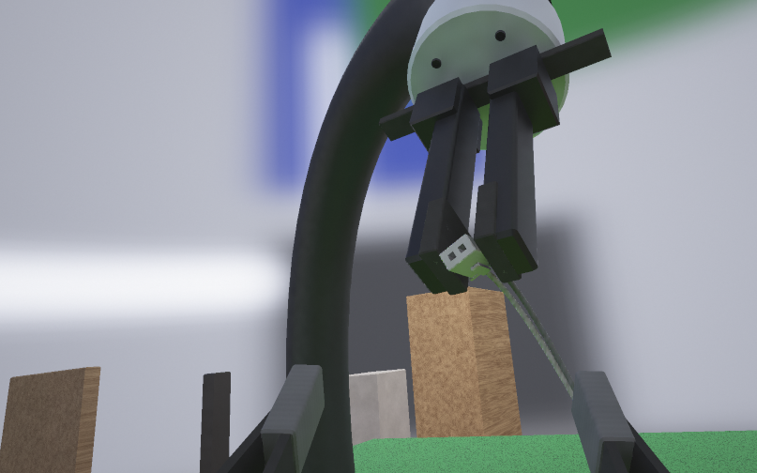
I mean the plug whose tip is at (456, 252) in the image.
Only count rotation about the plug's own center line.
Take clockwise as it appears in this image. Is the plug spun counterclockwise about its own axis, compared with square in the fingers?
Yes
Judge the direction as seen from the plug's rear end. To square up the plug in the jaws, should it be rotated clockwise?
No
